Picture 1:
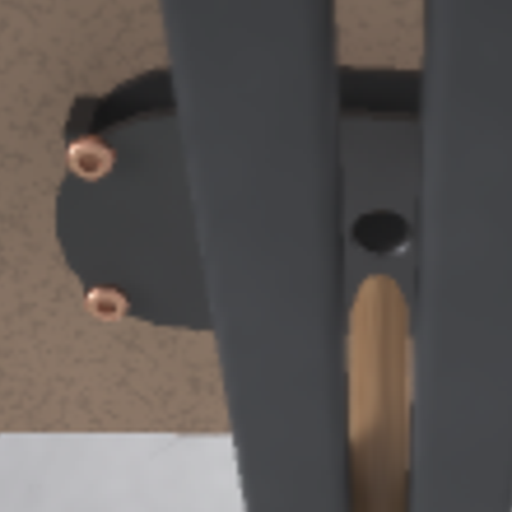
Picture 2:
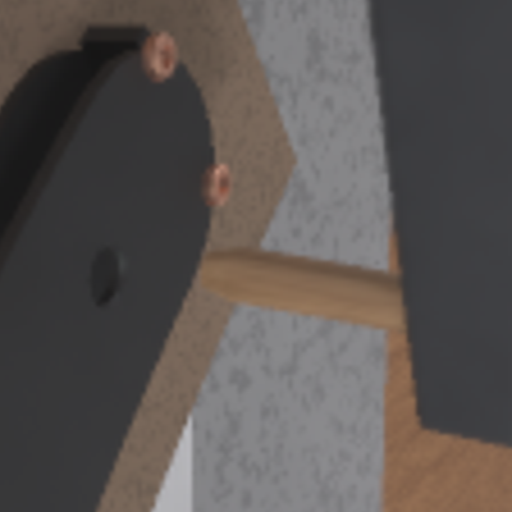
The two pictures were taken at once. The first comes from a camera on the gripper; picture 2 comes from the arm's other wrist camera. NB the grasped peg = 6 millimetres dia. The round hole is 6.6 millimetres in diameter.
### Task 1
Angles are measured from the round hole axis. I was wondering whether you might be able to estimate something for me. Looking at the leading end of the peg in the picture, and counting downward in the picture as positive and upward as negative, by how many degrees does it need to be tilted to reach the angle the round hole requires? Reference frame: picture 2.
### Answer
+4.3°
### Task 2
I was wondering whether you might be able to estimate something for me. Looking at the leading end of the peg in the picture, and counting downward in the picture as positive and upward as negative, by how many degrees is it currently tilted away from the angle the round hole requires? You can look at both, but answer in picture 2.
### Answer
-4.3°
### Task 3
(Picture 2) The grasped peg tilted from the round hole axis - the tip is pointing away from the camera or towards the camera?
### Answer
Towards
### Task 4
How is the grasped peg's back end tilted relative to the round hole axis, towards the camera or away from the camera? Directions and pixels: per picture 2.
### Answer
Away
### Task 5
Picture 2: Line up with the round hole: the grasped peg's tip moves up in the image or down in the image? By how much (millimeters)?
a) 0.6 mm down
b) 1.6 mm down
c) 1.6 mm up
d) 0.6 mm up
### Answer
b
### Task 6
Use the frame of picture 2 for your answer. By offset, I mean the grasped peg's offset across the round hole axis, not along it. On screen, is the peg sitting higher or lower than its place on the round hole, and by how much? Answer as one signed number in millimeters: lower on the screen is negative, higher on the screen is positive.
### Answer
+1.6 mm
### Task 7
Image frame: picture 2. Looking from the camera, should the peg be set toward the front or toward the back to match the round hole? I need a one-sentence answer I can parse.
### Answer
It should be set toward the back.
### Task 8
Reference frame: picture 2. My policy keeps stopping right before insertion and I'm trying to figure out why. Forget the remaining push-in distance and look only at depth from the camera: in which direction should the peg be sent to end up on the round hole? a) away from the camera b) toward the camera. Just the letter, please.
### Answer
a
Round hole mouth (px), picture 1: [381, 234]
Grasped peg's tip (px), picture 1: [379, 287]
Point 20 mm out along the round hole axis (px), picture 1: [381, 345]
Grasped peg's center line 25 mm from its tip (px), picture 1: [379, 471]
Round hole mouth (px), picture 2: [108, 276]
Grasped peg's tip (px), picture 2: [207, 269]
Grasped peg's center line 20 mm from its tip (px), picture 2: [389, 301]
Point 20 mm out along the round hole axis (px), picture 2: [269, 289]
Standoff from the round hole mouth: 13.9 mm
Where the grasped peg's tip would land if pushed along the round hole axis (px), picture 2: [96, 261]
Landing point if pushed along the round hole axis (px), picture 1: [380, 213]
